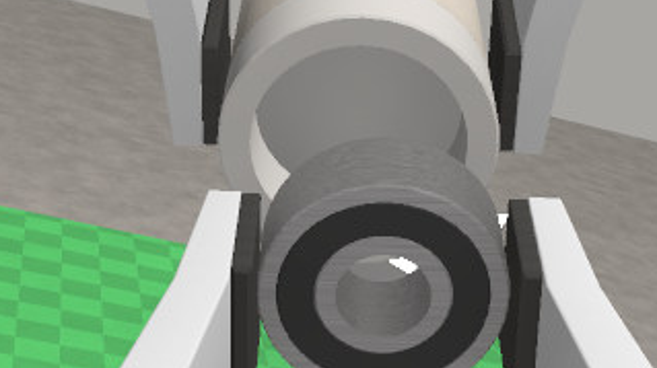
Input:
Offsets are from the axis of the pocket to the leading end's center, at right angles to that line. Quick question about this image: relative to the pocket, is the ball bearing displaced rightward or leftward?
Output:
It's displaced rightward.
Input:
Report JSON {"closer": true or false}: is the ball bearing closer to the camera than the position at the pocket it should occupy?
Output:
{"closer": false}
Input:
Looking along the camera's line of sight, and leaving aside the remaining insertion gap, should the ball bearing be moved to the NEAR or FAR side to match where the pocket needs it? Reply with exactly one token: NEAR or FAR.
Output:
NEAR
